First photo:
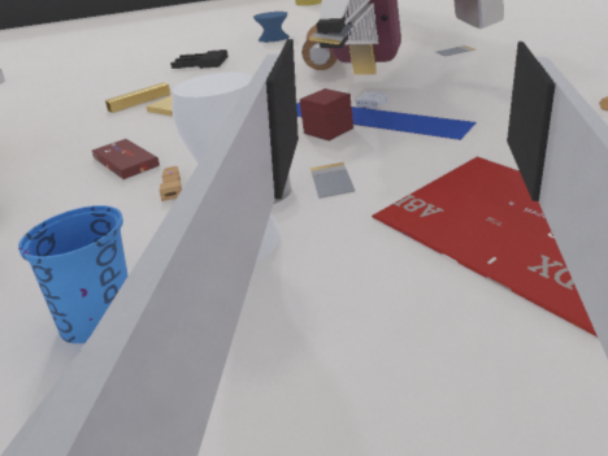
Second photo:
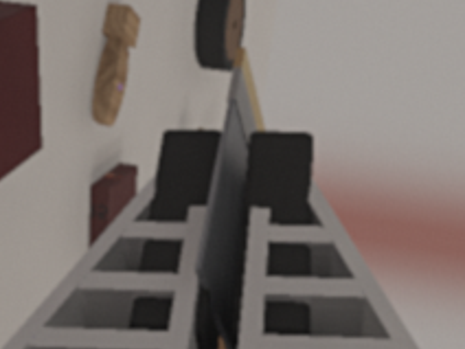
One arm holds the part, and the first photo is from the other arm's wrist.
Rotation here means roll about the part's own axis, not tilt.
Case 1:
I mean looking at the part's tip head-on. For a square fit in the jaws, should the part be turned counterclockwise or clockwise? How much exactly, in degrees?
Counterclockwise, 9°

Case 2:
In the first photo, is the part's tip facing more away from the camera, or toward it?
Toward
